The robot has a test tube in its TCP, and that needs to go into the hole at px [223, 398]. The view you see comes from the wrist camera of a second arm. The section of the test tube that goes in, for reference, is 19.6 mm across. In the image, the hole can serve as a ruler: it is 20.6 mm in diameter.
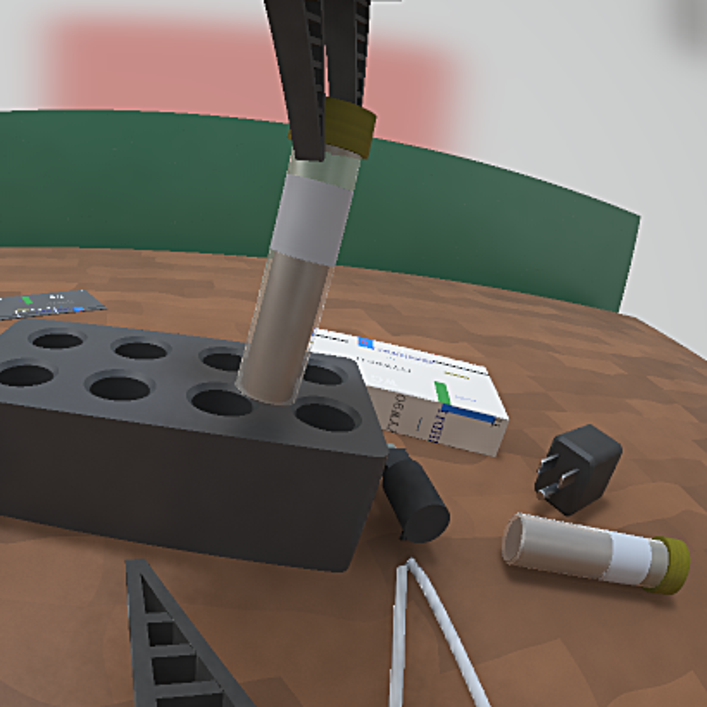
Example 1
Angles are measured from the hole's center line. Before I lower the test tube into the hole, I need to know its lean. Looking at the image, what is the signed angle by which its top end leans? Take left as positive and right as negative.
-7°

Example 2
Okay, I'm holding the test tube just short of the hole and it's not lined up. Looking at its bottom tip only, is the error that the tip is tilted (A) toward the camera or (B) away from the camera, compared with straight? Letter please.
A

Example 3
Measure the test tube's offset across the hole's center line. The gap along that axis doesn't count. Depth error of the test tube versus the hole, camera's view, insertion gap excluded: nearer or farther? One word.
nearer

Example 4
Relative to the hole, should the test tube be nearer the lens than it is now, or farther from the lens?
Farther

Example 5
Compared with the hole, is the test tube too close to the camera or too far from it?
Too close

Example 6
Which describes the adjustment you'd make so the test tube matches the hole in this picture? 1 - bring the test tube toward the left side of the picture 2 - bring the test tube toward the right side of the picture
1
